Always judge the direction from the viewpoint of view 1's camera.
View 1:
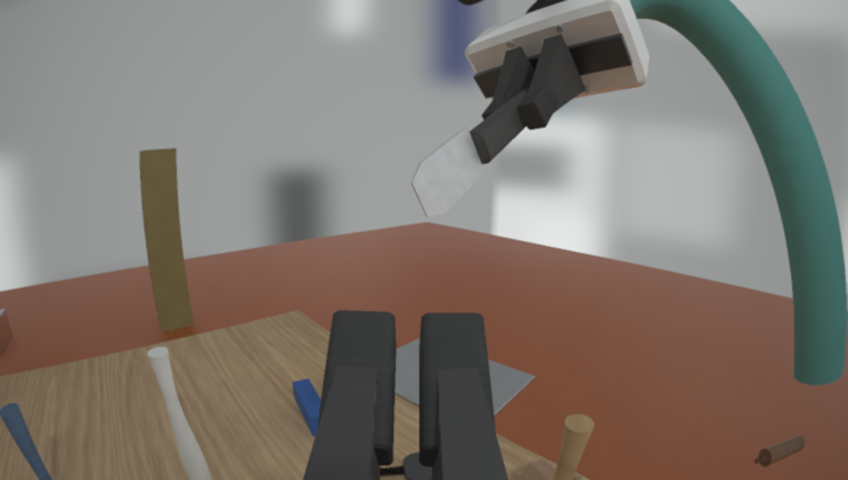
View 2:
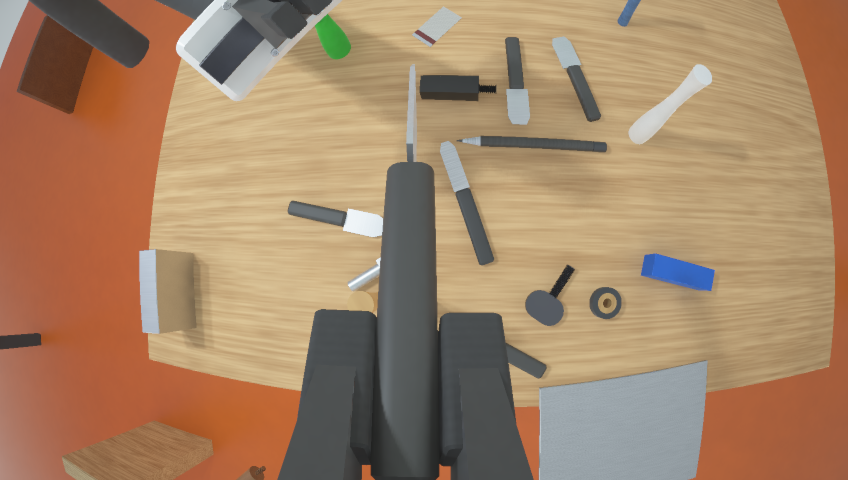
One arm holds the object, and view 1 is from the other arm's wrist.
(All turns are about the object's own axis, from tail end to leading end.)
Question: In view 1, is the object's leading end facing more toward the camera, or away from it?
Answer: toward
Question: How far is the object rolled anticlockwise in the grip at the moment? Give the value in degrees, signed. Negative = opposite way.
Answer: -3
